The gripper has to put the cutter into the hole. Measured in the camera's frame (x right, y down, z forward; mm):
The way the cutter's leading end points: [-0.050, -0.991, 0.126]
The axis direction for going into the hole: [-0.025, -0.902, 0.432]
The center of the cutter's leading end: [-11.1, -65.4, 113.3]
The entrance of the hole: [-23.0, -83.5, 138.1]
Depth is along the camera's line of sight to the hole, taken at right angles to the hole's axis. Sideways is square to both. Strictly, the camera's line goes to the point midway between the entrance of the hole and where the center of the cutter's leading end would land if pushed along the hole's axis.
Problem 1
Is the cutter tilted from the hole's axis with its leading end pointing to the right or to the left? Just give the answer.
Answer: Left
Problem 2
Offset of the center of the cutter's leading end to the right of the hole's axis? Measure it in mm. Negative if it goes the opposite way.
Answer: 9
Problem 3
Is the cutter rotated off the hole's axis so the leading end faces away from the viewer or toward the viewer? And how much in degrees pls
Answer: Toward, 18°
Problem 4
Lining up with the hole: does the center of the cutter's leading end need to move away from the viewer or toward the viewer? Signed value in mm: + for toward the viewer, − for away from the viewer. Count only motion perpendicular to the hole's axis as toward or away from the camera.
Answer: -16
